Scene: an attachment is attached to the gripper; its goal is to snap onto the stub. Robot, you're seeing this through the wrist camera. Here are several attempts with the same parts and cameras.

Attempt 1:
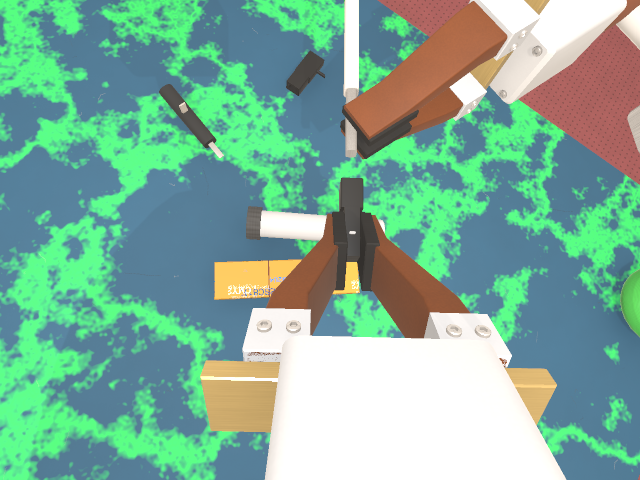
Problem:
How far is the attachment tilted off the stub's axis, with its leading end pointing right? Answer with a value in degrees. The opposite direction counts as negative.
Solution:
0
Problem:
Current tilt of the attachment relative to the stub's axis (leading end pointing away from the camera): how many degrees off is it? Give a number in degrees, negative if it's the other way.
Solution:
0
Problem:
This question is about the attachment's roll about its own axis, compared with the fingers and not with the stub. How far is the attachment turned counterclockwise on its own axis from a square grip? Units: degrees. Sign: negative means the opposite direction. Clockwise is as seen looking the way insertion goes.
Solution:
0
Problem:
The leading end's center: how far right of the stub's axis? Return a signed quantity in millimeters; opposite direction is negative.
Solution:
0.0
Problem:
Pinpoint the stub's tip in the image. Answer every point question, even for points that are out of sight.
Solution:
(351, 153)
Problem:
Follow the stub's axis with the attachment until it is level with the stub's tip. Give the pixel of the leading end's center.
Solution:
(351, 153)
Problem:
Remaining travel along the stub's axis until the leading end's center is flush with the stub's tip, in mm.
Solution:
16.2 mm

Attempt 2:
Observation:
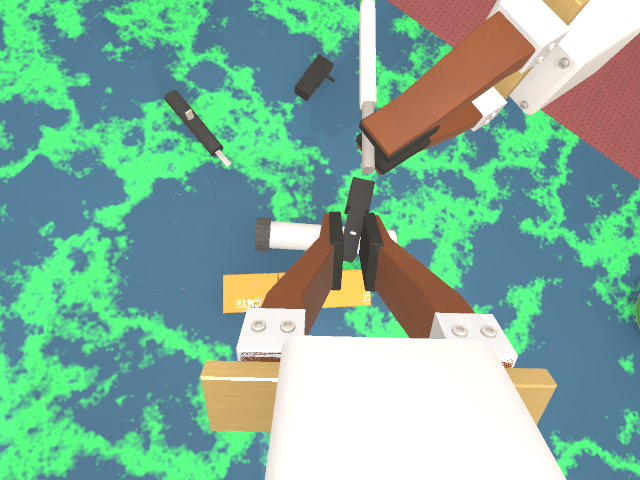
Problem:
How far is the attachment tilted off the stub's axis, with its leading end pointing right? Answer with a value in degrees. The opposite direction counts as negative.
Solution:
11
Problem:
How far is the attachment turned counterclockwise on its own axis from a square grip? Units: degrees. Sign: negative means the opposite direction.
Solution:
-1
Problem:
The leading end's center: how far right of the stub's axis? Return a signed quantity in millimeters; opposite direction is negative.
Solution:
-3.1
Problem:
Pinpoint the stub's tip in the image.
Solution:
(368, 170)
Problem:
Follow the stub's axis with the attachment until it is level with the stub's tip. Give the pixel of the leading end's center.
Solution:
(362, 173)
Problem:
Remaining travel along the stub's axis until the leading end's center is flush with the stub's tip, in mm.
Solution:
5.5 mm

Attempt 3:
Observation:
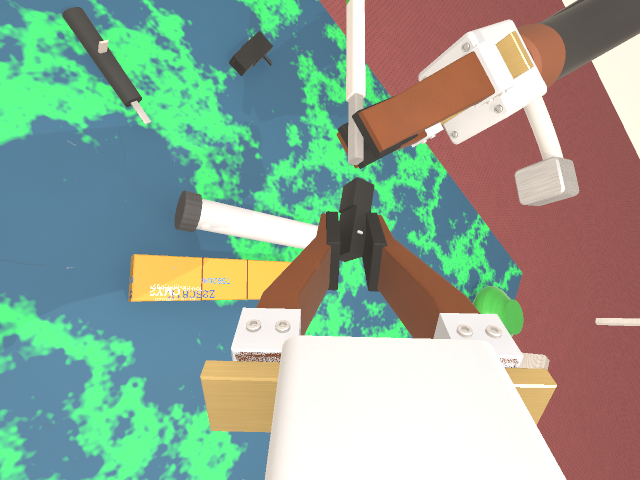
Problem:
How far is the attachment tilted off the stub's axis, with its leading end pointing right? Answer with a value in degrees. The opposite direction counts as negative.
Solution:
8
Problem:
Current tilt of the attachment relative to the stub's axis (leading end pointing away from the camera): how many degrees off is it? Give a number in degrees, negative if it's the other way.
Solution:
6
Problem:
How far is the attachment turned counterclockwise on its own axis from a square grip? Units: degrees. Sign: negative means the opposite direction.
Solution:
-28
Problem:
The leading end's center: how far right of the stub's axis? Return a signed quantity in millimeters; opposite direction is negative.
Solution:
1.5
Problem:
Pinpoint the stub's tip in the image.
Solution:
(355, 161)
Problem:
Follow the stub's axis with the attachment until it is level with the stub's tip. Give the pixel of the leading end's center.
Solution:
(358, 167)
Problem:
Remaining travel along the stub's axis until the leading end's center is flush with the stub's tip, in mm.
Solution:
10.0 mm

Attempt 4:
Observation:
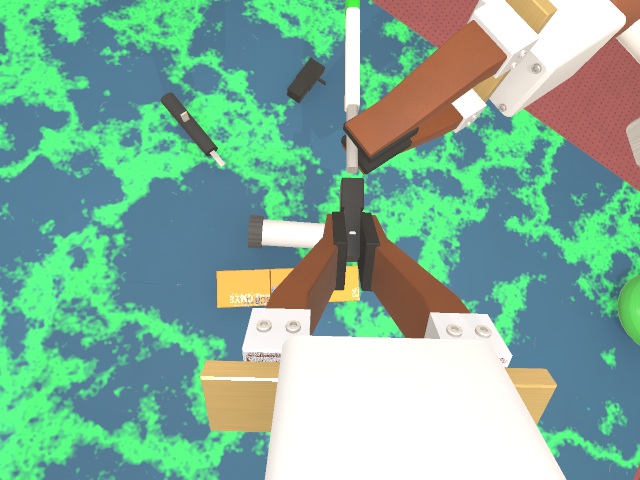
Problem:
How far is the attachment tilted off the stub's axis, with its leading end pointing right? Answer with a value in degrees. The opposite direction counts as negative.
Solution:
1
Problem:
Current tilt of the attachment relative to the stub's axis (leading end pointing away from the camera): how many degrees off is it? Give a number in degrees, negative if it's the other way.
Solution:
0
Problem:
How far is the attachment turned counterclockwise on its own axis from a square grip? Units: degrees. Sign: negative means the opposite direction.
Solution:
0
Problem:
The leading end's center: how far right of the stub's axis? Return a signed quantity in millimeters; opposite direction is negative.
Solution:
-0.2
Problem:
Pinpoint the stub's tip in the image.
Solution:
(352, 170)
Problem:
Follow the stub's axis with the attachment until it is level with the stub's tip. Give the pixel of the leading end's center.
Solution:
(351, 166)
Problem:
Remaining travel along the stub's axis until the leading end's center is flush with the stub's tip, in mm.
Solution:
9.0 mm
